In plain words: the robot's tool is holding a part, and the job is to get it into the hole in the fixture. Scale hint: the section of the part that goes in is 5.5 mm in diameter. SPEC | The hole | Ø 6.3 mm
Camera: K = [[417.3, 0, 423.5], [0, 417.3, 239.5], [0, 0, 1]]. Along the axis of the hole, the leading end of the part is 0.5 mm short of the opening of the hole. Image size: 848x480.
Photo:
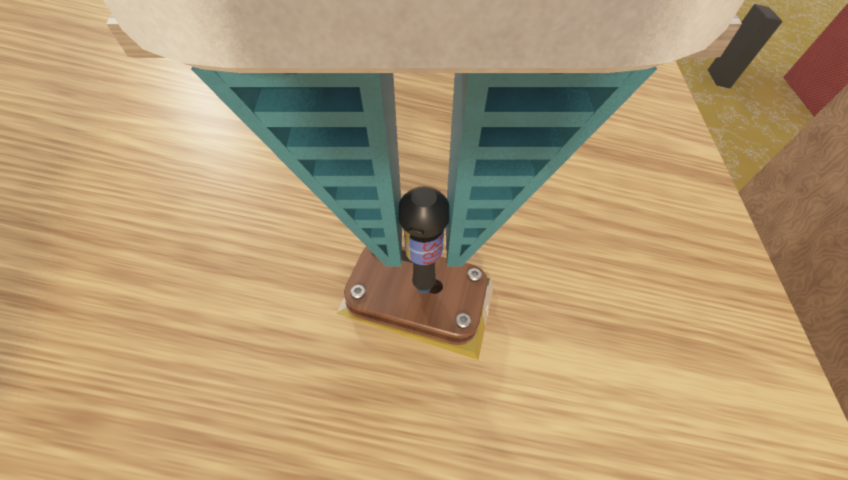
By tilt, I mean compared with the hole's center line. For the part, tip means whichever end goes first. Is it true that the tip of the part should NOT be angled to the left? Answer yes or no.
no
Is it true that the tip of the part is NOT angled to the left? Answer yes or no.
yes
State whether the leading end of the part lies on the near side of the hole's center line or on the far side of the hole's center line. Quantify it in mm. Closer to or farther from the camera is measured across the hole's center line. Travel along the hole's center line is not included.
near side, 1.0 mm
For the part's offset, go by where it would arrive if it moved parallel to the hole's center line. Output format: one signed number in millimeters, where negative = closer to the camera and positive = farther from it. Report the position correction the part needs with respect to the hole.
1.0
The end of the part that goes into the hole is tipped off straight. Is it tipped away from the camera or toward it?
away
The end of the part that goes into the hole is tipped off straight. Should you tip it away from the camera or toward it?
toward
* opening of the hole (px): (434, 286)
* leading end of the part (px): (424, 286)
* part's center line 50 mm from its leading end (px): (424, 198)
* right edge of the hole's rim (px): (442, 287)
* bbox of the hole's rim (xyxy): [425, 279, 442, 293]
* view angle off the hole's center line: 34°
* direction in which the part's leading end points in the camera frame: [0.00, 0.54, 0.84]
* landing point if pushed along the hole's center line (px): (423, 287)
